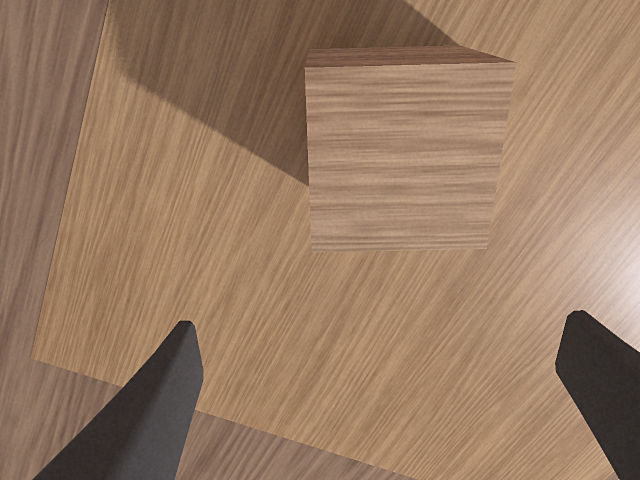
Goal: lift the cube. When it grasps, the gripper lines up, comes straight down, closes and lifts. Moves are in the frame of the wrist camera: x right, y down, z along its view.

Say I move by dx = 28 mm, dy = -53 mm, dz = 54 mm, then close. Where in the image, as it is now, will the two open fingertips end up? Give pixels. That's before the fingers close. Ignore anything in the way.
[329, 148] and [560, 141]

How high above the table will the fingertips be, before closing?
29 mm

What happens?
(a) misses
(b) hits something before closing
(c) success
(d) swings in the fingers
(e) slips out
b
